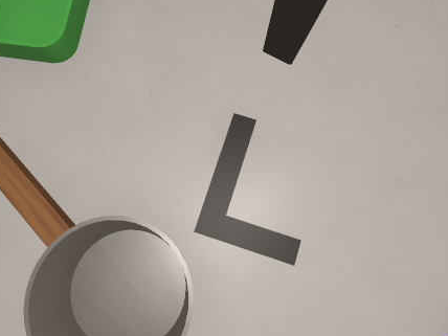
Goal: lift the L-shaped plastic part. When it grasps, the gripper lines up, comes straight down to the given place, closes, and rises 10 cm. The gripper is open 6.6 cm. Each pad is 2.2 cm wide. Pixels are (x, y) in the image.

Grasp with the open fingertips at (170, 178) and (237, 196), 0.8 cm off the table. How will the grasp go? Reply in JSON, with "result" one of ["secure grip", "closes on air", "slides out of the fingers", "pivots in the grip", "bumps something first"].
{"result": "secure grip"}
